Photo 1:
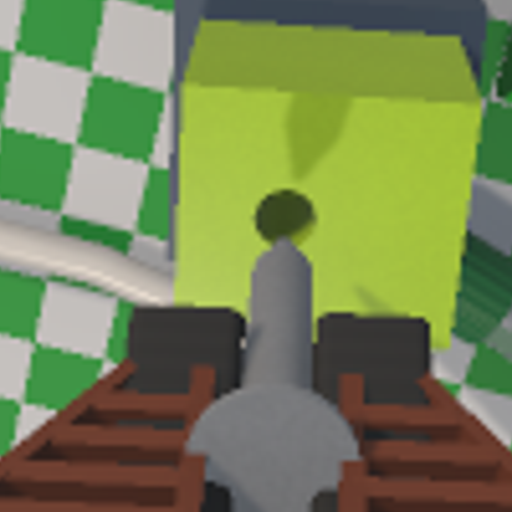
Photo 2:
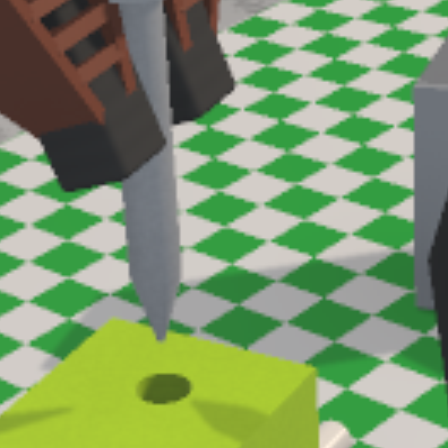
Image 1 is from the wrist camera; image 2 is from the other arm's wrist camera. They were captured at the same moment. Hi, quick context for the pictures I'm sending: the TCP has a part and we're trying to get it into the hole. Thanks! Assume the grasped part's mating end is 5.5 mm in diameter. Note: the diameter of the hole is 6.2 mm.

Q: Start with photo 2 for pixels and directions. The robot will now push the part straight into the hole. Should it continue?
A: Yes. It's lined up and straight, so guide it straight in.

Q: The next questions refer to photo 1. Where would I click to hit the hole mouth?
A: [285, 219]

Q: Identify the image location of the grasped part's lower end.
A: [284, 240]

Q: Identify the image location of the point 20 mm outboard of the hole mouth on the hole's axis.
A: [281, 303]

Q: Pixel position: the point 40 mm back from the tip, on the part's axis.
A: [273, 453]

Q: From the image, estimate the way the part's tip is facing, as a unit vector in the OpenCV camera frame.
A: [0.04, -0.48, 0.88]

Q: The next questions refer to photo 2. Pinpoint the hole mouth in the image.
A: [163, 388]

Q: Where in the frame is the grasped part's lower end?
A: [161, 340]

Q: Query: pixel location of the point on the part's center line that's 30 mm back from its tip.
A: [140, 83]

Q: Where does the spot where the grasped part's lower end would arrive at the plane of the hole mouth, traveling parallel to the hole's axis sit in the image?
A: [165, 388]

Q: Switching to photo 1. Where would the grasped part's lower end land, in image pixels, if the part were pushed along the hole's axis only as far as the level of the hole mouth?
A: [285, 217]
